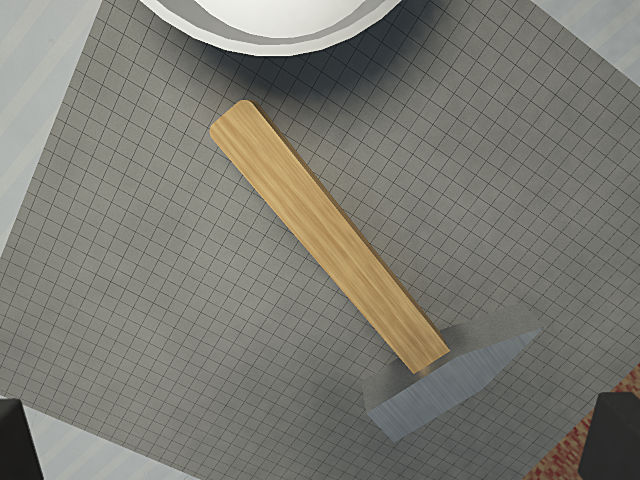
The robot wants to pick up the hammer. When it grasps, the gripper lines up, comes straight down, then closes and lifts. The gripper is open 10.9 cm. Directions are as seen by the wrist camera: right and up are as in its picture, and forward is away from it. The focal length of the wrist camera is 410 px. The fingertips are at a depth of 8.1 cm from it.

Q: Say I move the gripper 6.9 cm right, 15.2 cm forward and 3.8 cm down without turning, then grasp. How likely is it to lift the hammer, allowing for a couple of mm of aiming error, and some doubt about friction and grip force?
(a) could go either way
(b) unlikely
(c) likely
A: c

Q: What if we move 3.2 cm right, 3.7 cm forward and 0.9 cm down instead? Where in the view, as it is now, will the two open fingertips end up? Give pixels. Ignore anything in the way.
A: [236, 409] and [613, 405]

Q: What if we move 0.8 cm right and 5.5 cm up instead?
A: [74, 158] and [624, 158]

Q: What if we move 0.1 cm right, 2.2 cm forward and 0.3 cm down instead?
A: [100, 409] and [531, 404]

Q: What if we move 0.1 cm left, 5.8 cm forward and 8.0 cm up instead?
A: [152, 119] and [473, 120]
